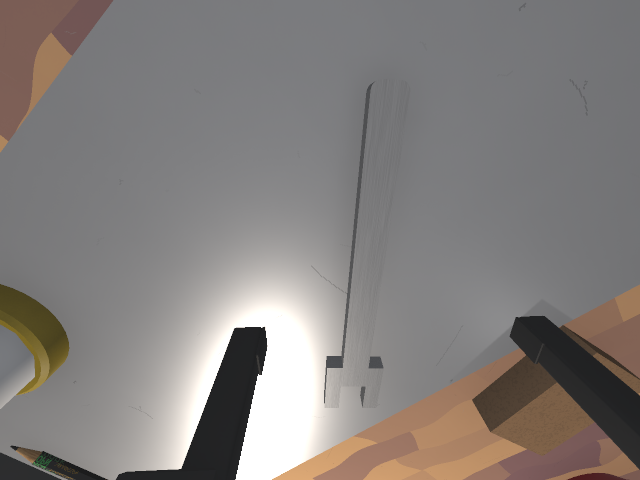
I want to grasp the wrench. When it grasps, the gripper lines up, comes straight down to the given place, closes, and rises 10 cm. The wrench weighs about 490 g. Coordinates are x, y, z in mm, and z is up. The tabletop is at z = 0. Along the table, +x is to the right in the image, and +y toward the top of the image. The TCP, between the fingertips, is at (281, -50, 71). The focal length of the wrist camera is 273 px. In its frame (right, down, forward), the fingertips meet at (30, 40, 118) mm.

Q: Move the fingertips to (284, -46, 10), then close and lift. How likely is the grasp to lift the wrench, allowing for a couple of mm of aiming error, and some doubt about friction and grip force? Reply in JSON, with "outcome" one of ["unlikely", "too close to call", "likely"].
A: {"outcome": "too close to call"}

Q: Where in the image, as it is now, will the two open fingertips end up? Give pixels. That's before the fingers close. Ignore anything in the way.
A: (285, 261) and (453, 255)
